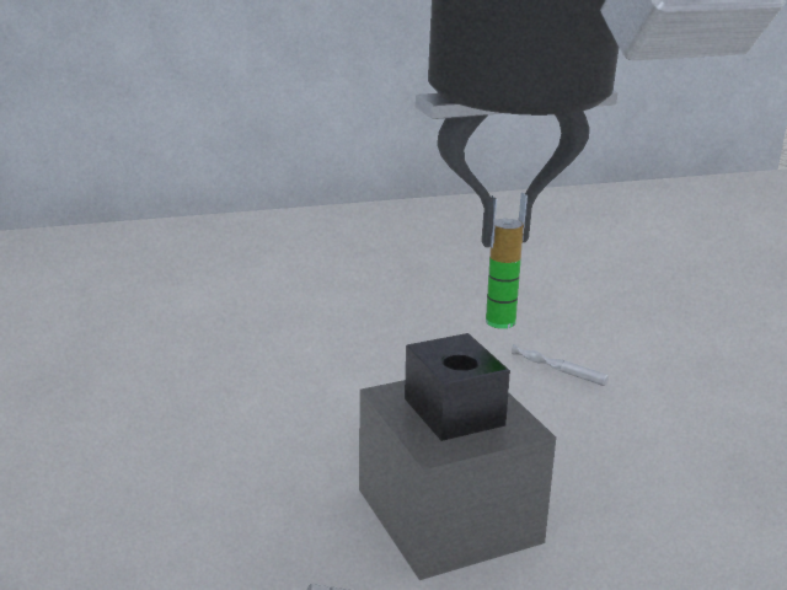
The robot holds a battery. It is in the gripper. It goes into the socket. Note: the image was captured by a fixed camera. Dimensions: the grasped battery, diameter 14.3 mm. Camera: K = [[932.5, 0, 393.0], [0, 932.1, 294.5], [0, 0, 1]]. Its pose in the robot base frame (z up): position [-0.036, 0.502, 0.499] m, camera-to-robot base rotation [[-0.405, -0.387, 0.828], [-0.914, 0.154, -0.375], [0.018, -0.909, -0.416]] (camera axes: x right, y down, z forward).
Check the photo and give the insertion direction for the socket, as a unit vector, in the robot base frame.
[0.00, 0.00, -1.00]
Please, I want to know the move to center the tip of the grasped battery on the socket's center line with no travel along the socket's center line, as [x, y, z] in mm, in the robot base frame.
[-14.7, 28.5, 0.0]
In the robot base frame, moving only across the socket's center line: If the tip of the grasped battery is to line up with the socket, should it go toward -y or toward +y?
+y
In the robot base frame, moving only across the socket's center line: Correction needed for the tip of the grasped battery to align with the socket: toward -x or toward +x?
-x
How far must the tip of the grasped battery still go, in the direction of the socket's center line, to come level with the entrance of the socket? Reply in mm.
7.3 mm
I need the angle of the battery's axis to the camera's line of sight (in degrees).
64.0
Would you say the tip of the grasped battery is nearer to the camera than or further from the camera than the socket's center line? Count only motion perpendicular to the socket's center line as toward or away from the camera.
further
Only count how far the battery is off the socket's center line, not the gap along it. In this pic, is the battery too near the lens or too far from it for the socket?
Too far
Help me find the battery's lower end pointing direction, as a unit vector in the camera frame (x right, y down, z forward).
[-0.02, 0.91, 0.42]
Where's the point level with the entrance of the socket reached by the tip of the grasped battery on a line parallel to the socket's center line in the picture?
(499, 336)
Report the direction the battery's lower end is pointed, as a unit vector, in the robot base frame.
[0.00, 0.00, -1.00]
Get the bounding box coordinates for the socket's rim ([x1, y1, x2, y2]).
[443, 352, 478, 369]
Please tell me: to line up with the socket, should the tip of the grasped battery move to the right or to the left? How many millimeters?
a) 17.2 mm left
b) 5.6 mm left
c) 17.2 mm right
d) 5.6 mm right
a
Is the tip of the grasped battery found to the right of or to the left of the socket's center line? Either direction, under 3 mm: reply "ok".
right
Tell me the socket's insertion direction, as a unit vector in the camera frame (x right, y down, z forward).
[-0.02, 0.91, 0.42]
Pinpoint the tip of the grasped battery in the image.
(500, 322)
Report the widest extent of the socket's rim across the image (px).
35
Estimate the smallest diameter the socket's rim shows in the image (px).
17
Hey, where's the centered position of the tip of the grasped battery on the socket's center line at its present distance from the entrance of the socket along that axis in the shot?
(461, 346)
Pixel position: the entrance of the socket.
(460, 361)
